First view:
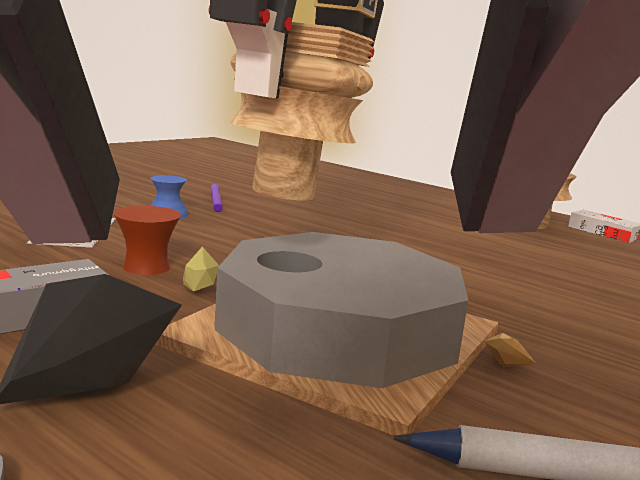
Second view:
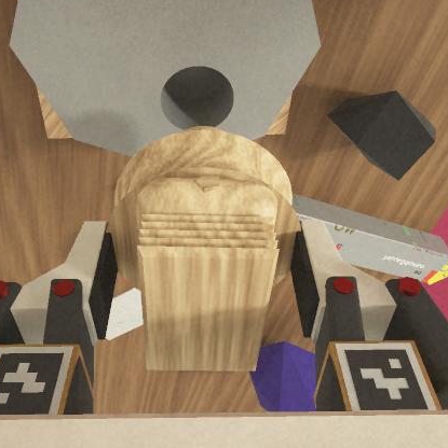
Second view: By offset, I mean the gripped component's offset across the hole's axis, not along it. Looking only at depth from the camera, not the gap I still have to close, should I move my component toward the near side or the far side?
Toward the near side.
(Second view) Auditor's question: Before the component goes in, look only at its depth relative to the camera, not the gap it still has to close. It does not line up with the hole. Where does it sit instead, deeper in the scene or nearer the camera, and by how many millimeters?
Deeper in the scene, 5.9 mm
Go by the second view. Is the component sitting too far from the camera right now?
Yes
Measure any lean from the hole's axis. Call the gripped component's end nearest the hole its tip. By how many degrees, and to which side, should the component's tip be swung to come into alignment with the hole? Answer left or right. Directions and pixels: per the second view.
4.8 degrees, left
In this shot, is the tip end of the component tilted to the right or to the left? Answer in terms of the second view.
It's tilted to the right.
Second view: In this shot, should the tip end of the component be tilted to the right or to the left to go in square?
It should be tilted to the left.
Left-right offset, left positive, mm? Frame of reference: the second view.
1.1 mm
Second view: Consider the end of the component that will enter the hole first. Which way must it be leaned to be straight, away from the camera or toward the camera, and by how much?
Toward the camera, 2.6°
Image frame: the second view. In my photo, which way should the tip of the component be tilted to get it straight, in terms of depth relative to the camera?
Toward the camera
